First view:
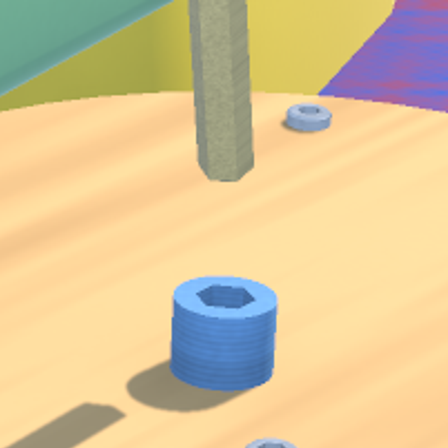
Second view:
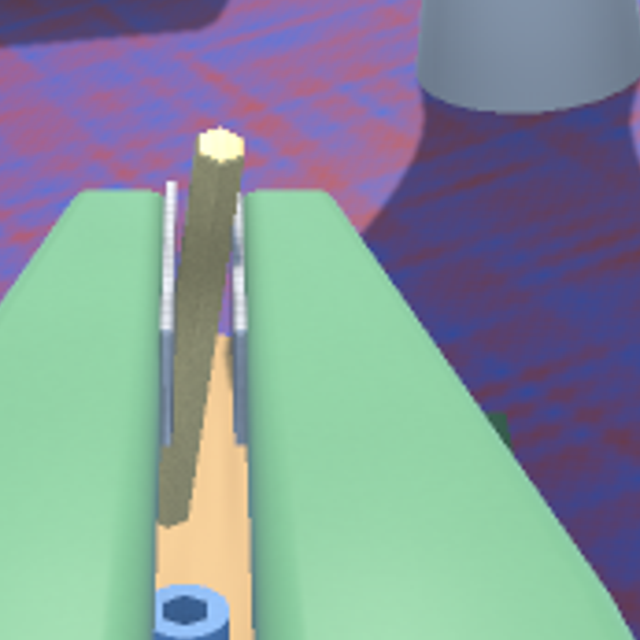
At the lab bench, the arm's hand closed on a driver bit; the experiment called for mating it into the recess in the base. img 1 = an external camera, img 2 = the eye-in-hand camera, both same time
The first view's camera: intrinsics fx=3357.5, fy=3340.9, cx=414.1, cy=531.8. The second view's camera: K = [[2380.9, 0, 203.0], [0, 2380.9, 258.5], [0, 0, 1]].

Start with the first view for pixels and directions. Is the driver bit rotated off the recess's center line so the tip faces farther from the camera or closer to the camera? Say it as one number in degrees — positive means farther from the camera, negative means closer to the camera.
17.3
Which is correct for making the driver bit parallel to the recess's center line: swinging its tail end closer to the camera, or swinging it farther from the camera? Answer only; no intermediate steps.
farther
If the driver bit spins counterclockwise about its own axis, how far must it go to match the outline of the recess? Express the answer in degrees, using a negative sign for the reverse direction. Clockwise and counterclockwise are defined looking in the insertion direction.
-0.3
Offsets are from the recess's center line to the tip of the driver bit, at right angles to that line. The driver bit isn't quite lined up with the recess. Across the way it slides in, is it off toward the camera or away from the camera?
away
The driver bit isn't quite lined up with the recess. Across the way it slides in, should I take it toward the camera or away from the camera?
toward
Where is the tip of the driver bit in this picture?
(226, 168)
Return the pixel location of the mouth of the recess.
(225, 296)
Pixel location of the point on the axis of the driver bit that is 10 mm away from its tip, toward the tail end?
(220, 64)
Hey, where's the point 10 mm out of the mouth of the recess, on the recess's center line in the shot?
(232, 178)
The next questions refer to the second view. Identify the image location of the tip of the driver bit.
(167, 511)
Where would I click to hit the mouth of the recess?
(185, 610)
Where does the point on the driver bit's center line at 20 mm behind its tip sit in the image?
(189, 361)
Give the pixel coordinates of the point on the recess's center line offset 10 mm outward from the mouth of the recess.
(184, 519)
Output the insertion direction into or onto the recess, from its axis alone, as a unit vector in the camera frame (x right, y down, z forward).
[0.00, 0.88, 0.47]
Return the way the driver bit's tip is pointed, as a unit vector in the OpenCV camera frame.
[-0.10, 0.70, 0.70]
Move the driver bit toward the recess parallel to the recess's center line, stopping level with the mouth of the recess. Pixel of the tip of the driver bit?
(168, 601)
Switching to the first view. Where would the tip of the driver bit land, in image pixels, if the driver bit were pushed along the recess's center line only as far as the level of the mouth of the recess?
(219, 286)
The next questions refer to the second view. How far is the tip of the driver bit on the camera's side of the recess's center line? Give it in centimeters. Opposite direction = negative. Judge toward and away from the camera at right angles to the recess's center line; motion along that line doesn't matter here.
-0.14
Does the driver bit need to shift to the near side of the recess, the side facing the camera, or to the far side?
near
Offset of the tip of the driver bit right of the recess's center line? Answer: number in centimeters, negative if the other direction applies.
-0.16
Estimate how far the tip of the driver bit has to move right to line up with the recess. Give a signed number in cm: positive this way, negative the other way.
0.16
